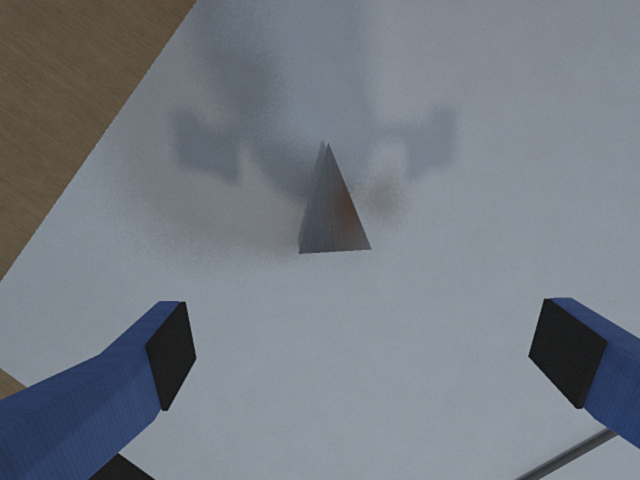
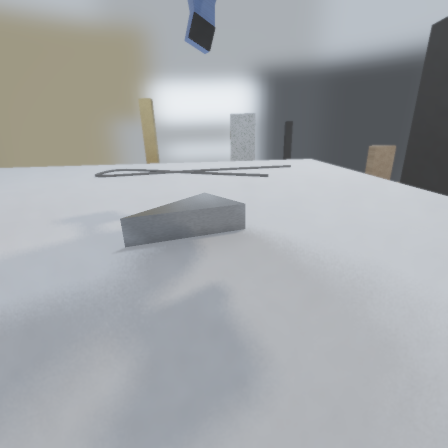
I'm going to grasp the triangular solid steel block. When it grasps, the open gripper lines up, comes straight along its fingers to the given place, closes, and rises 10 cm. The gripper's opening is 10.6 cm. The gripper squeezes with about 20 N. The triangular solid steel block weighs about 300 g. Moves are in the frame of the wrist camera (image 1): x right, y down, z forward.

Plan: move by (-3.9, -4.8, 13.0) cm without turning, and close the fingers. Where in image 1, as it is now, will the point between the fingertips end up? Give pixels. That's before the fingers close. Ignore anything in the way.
(285, 213)

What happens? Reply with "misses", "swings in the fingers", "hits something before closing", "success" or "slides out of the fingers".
hits something before closing
